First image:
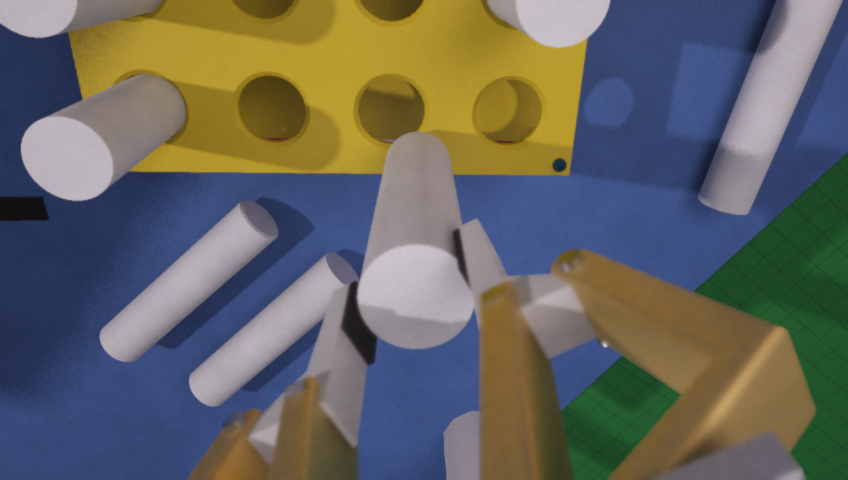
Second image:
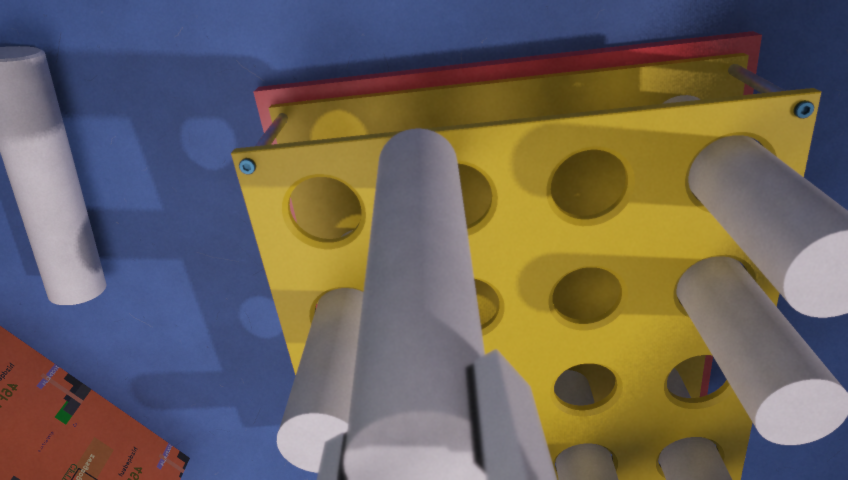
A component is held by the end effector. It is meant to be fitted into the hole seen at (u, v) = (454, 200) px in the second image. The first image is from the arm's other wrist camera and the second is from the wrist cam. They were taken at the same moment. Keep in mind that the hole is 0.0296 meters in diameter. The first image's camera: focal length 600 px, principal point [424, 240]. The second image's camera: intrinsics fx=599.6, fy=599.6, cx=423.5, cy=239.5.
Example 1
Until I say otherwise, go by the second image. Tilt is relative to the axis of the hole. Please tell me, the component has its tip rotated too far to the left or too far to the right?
Too far to the left.
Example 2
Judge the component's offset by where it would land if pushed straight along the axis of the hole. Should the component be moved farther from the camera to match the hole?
Yes
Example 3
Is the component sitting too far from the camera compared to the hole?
No
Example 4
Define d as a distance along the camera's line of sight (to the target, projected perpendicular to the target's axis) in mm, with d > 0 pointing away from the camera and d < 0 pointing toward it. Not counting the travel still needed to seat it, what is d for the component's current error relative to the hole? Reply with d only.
-18.6
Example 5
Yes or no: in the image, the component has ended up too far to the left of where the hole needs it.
Yes
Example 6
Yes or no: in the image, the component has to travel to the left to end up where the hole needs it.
No
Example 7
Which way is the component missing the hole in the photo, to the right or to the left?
It's missing it to the left.
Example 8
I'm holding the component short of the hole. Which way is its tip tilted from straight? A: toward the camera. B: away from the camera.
A
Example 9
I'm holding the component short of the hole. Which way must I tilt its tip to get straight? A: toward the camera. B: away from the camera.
B
